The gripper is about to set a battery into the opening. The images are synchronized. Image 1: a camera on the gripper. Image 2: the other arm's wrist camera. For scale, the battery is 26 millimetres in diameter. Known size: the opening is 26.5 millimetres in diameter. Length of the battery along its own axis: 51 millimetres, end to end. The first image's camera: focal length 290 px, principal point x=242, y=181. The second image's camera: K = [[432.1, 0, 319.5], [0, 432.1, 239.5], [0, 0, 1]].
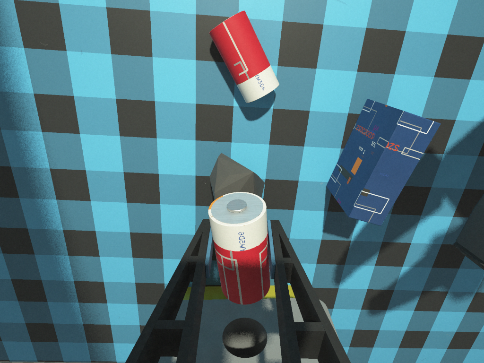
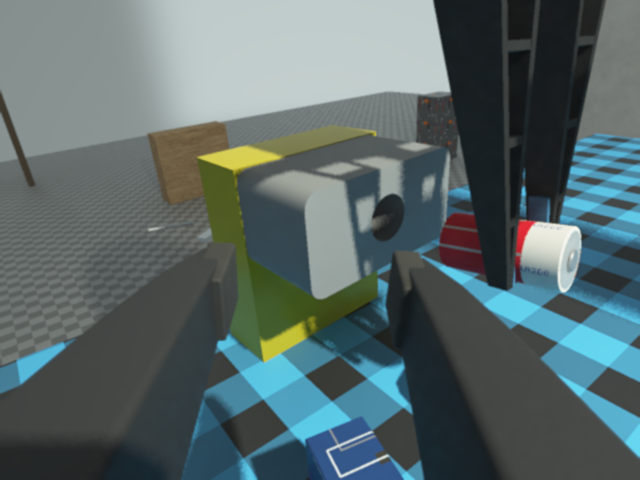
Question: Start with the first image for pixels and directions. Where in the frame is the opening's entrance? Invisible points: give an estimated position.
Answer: x=244, y=336
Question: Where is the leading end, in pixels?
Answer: x=245, y=283
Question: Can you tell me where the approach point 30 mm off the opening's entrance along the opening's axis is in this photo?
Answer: x=245, y=297
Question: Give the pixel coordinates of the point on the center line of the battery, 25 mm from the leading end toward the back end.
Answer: x=241, y=248
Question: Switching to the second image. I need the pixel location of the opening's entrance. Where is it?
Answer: x=388, y=217
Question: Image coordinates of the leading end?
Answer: x=452, y=239
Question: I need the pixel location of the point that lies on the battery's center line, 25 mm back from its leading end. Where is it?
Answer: x=506, y=248
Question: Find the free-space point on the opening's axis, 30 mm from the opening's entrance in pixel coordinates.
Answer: x=435, y=233
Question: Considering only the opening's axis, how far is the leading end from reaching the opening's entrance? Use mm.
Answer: 40 mm
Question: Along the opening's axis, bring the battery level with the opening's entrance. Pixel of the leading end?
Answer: x=388, y=218
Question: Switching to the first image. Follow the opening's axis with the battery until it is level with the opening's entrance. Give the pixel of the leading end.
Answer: x=244, y=336
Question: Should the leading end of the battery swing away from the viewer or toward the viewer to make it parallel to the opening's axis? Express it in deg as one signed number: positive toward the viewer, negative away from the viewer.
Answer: 7
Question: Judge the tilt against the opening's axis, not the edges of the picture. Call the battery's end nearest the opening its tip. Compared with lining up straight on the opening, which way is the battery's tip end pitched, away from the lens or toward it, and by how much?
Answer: Away from the lens, 7°
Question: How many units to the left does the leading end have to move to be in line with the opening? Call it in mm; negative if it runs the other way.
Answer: 0
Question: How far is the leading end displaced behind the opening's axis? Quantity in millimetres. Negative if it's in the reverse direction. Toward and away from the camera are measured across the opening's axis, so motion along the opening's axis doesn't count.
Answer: 0
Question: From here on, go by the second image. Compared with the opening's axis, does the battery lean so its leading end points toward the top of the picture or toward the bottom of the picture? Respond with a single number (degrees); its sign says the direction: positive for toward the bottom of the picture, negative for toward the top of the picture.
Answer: 8
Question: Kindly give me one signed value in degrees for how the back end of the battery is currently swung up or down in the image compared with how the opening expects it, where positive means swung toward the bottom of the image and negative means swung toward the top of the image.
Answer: -8°
